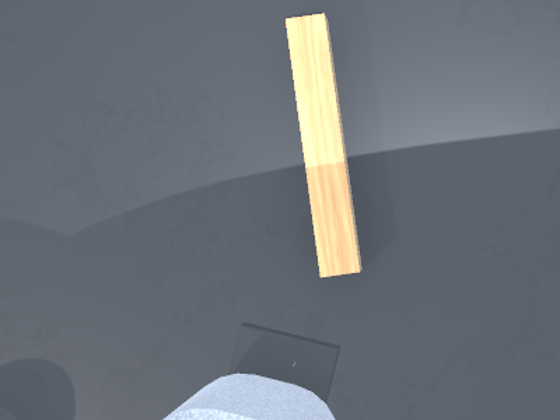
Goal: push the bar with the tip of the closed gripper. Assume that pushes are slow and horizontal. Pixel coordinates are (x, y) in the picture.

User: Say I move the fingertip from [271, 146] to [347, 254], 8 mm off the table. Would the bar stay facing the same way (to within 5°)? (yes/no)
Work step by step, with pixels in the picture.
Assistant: In the picture, it goes mostly down.
The center of mass is at [324, 145].
The push's line passes left of the center of mass.
Pushing down, left of the center of mass, turns it counterclockwise.
Answer: no
